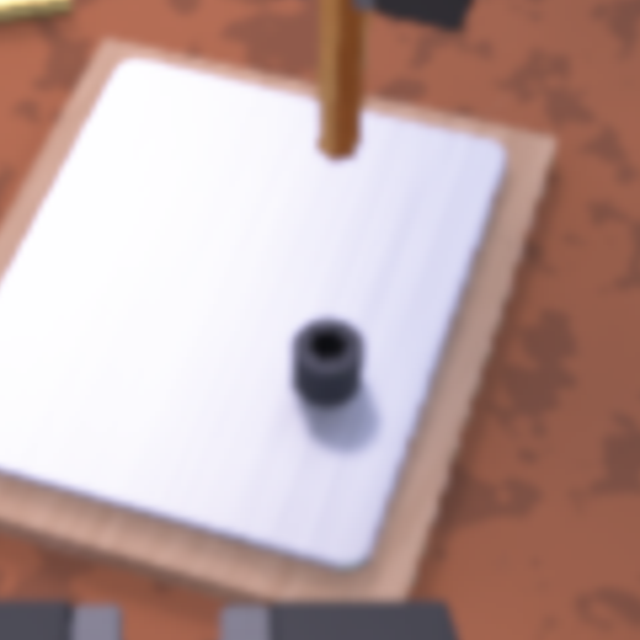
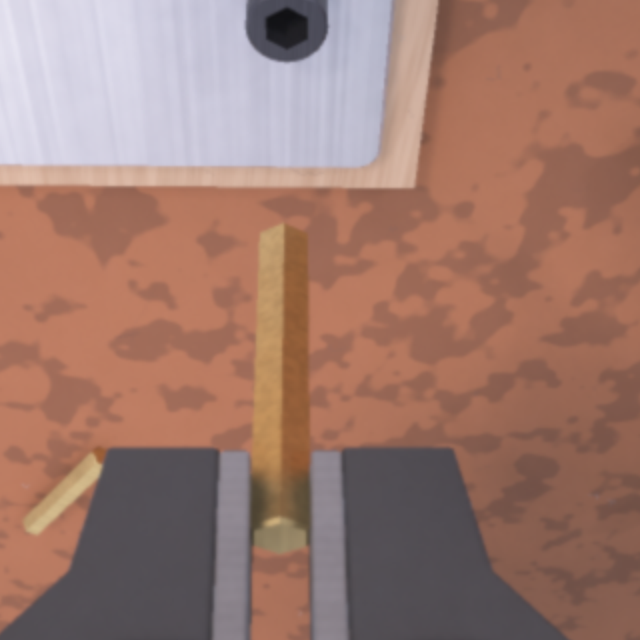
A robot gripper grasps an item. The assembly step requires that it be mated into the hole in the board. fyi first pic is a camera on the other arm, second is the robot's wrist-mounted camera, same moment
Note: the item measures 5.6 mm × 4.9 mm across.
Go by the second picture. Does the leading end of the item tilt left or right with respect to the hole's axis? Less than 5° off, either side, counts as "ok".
ok
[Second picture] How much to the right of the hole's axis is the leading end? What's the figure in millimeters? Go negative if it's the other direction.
0
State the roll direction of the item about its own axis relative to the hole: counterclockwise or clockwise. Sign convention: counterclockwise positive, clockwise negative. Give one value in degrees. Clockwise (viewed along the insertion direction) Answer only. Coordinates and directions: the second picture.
0.0
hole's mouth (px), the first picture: [328, 344]
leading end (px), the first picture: [338, 148]
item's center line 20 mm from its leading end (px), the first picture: [345, 19]
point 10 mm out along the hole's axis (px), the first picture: [330, 299]
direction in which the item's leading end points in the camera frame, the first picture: [0.05, 0.55, 0.83]
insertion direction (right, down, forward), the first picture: [0.05, 0.55, 0.83]
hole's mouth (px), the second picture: [286, 28]
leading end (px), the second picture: [283, 241]
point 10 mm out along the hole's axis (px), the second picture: [286, 76]
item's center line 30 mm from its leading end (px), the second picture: [280, 489]
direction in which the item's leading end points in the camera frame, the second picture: [0.01, -0.77, 0.64]
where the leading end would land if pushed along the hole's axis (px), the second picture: [286, 28]
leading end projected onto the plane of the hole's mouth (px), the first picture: [328, 344]
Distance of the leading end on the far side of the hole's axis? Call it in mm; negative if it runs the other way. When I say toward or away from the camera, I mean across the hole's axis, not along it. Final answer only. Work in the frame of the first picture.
0
